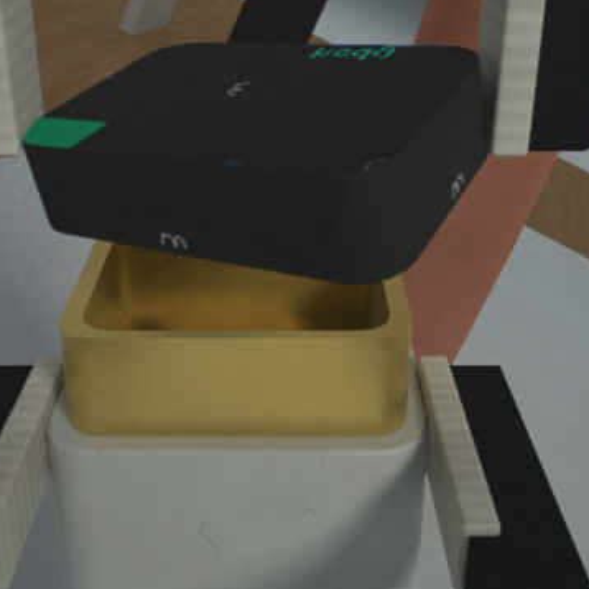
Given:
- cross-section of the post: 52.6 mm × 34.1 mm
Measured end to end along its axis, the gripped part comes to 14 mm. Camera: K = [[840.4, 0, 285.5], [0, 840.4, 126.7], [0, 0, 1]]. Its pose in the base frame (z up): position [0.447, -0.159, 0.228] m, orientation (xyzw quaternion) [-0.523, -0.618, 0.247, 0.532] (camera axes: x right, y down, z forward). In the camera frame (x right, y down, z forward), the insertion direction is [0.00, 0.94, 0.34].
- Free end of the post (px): (240, 277)
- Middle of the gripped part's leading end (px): (264, 184)
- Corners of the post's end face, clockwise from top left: (100, 229), (389, 229), (417, 338), (51, 338)
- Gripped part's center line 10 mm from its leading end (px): (250, 119)
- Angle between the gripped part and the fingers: 11°
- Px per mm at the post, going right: 6.2
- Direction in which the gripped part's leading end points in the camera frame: [0.18, 0.90, 0.40]
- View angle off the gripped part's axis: 63°
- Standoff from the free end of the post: 22.4 mm
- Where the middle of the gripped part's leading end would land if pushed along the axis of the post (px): (265, 323)
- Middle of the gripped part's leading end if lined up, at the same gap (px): (237, 149)

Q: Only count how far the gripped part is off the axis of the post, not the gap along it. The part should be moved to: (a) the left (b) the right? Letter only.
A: a

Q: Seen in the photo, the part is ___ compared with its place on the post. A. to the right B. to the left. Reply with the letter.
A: A

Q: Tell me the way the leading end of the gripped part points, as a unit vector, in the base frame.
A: [0.00, 0.56, -0.83]

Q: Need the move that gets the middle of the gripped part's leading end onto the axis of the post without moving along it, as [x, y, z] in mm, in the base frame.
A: [-13.7, -2.4, -1.7]

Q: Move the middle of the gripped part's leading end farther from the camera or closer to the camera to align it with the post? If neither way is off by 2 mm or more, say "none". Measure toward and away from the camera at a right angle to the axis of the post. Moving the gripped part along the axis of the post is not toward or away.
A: Farther

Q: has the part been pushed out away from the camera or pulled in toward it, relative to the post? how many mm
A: pulled in toward the camera, 13.5 mm

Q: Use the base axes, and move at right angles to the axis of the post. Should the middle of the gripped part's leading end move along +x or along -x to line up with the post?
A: -x

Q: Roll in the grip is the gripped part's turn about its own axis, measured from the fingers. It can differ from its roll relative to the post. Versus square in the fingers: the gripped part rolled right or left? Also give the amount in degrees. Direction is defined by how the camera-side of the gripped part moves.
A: Left, 30°

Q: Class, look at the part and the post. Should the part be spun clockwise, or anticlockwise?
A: anticlockwise

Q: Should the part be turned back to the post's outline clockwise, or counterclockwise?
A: counterclockwise

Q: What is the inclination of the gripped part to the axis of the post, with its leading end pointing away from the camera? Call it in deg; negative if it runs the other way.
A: 3

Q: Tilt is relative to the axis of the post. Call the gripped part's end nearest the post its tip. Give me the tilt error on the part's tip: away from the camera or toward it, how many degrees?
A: Away from the camera, 3°

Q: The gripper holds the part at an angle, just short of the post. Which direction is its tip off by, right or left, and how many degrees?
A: Right, 11 degrees
